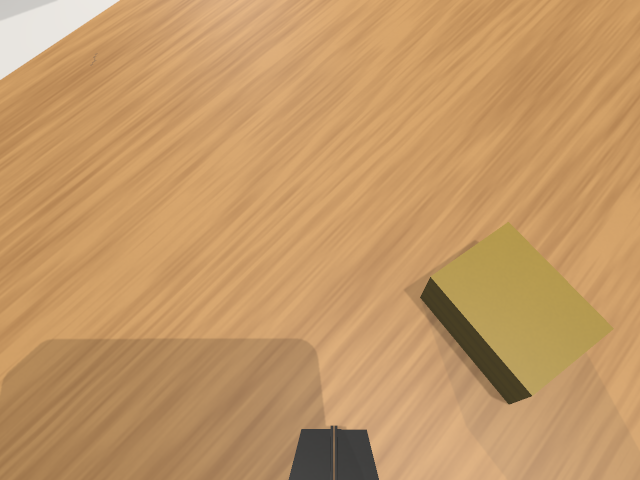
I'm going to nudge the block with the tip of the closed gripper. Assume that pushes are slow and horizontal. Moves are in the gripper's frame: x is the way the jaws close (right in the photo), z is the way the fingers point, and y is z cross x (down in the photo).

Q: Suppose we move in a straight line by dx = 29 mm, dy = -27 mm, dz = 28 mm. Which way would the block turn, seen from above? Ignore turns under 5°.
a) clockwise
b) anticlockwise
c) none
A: a

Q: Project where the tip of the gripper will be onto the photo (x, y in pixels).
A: (444, 288)

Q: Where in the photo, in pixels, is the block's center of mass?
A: (508, 311)

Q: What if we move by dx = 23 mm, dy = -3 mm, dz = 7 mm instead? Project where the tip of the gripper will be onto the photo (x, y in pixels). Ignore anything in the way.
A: (431, 421)

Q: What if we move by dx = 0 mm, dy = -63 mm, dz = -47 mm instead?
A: (334, 306)
